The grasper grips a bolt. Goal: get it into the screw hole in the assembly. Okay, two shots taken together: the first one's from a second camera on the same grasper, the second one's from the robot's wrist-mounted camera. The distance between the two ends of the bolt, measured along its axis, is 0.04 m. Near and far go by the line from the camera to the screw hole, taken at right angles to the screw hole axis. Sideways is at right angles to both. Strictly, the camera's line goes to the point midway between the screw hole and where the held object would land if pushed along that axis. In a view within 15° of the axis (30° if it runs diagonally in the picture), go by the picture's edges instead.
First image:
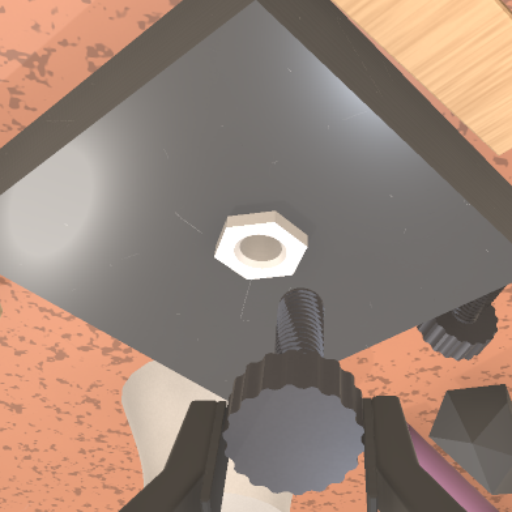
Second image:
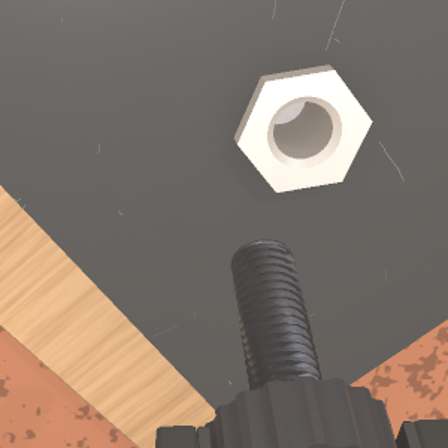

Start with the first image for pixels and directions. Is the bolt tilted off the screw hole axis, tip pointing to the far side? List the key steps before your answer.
If it were straight, the bolt would be seen about 54° from end-on
It's seen about 34° from end-on
Its rear end leans 54 - 34 = 20° to the near side, so its tip points to the far side
Answer: Yes

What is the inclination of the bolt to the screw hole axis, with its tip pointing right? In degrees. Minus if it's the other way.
1

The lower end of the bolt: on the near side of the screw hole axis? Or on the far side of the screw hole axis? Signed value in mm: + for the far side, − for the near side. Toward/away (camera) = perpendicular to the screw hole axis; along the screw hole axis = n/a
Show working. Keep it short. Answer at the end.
The first image: tip at (301, 306), screw hole at (260, 252)
The second image: tip at (261, 260), screw hole at (304, 133)
Let g be the gap along the axis, d the offset away from the first image's camera, and s the offset to the right in the first image
s ≈ 10.2 mm
In the first image it looks 10.8 mm out along the axis: 0.77 g + 0.63 d - 0.02 s = 10.8
In the second image it looks 11.9 mm out along the axis: 0.39 g - 0.66 d - 0.64 s = 11.9
Solving: g = 25.0 mm, d = -13.1 mm
Answer: -13.1

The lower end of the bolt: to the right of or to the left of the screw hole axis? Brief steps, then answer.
Tip at (301, 306), screw hole at (260, 252)
Gap along the axis ≈ 25.0 mm
Pushed straight in, it lands at (305, 219)
Its miss has a component of 42.2 px right
Scale that way ≈ 4.13 px/mm
Offset = 42.2 / 4.13 = 10.2 mm
Answer: Right

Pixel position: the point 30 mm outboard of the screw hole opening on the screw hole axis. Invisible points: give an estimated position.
(250, 357)

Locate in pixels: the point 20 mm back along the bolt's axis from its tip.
(298, 366)

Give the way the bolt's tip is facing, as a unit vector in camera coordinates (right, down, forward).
[0.00, -0.40, 0.92]

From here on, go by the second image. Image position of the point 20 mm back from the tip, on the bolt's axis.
(282, 365)

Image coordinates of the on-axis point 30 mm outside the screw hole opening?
(353, 198)

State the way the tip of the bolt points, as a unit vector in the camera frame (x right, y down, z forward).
[-0.03, -0.69, 0.72]

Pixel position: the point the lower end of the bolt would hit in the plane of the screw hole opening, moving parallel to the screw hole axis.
(235, 198)
